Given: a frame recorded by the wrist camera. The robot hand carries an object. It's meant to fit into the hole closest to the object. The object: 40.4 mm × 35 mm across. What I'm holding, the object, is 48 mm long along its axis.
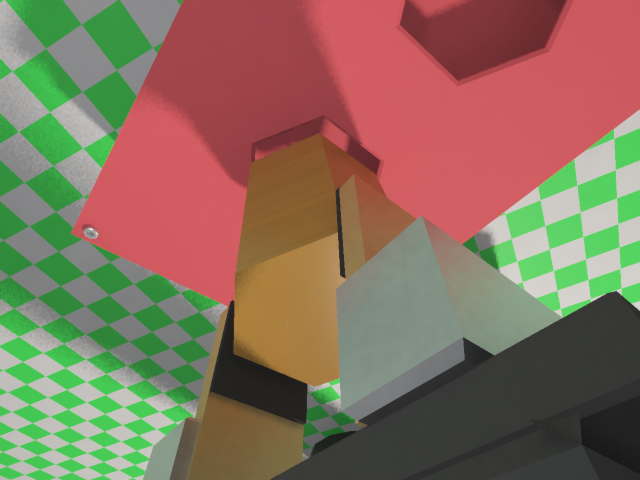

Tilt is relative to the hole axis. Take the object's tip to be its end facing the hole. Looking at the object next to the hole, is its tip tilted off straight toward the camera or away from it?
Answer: Its tip is tilted off away from the camera.
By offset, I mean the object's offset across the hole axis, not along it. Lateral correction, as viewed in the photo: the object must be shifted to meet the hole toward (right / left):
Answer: Right
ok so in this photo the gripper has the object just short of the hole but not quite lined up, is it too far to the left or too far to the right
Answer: too far to the left
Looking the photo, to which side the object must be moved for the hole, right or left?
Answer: Right
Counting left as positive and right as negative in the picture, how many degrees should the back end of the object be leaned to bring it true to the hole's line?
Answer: 5°
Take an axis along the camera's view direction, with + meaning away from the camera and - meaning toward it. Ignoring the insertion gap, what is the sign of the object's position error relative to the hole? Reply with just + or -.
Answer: -
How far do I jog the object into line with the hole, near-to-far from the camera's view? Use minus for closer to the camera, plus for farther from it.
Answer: +0.7 mm
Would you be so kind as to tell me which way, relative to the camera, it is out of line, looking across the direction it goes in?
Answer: Toward the camera
